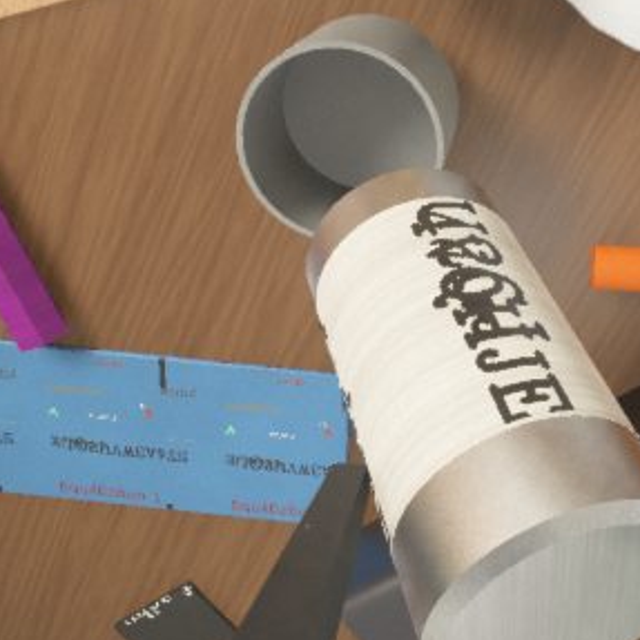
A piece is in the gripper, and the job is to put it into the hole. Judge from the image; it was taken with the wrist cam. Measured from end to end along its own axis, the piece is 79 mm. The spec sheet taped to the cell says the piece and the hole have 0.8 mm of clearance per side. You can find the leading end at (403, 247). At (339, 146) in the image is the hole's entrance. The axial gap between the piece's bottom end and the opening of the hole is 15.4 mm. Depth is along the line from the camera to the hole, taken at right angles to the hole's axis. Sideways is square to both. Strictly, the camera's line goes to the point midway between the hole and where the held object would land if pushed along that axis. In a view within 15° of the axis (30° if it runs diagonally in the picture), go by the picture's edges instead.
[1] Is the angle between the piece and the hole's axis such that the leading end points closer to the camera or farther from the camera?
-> Closer
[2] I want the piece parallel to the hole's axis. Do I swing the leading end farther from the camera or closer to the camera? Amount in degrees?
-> 3 deg farther
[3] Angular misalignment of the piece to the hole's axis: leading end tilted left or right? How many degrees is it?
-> 28 deg left
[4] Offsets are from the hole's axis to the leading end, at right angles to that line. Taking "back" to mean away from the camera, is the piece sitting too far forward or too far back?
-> too far back
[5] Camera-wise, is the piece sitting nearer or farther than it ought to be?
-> farther
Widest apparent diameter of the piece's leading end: 179 px
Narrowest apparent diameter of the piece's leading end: 135 px
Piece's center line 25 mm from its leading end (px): (442, 332)
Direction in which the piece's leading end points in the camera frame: [-0.33, -0.57, 0.75]
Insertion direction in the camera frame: [0.06, -0.36, 0.93]
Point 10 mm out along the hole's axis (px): (328, 160)
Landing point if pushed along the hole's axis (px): (414, 219)
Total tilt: 28 deg
